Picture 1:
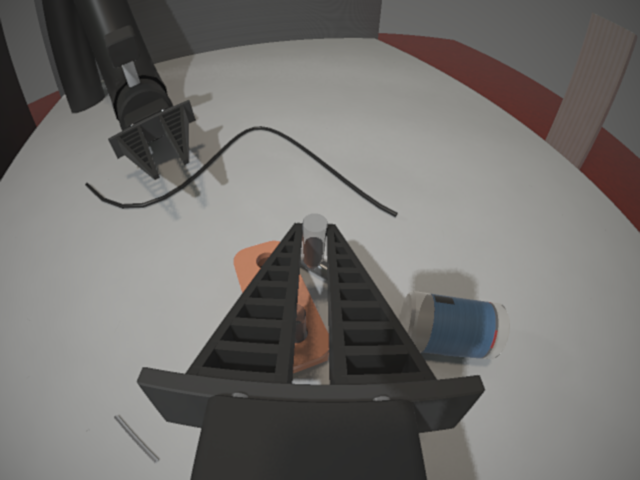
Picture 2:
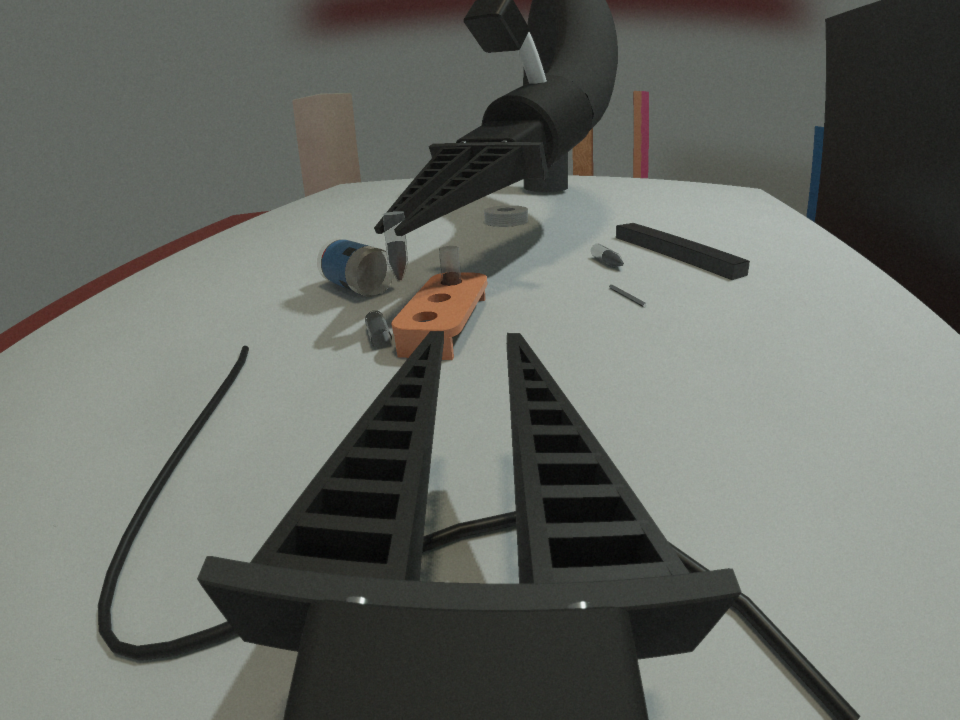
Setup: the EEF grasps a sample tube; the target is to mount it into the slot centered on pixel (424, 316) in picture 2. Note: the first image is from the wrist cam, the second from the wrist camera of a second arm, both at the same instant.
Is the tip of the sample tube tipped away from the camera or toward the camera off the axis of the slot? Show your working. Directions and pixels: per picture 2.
If it were straight, the sample tube would be seen about 71° from end-on
It's seen about 74° from end-on
Its top leans 74 - 71 = 3° away from the camera, so its tip points toward the camera
So: toward
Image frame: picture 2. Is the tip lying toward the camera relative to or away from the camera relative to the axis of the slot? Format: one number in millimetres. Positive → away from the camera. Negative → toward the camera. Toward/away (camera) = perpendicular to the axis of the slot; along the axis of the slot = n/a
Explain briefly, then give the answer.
Picture 2: tip at (399, 281), slot at (424, 316)
Picture 1: tip at (312, 268), slot at (266, 260)
Let g be the gap along the axis, d the offset away from picture 2's camera, and s the offset to the right in picture 2
s ≈ -11.4 mm
In picture 2 it looks 22.3 mm out along the axis: 0.92 g + 0.4 d + 0.01 s = 22.3
In picture 1 it looks -8.7 mm out along the axis: 0.62 g - 0.67 d - 0.41 s = -8.7
Solving: g = 11.2 mm, d = 30.3 mm
So: +30.3
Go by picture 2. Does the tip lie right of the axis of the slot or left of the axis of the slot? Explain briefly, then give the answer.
Tip at (399, 281), slot at (424, 316)
Gap along the axis ≈ 11.3 mm
Pushed straight in, it lands at (402, 299)
Its miss has a component of 20.3 px left
Scale that way ≈ 1.78 px/mm
Offset = 20.3 / 1.78 = 11.4 mm
So: left
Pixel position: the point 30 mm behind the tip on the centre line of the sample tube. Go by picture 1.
(314, 235)
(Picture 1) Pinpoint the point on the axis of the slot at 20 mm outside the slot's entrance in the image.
(263, 240)
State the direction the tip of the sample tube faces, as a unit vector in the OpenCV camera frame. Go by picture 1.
[-0.05, 0.62, 0.78]
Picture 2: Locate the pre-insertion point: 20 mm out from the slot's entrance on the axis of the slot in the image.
(420, 281)
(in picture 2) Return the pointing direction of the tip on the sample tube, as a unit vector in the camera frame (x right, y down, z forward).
[0.04, 0.90, 0.44]
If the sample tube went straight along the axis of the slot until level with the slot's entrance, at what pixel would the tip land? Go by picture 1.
(312, 278)
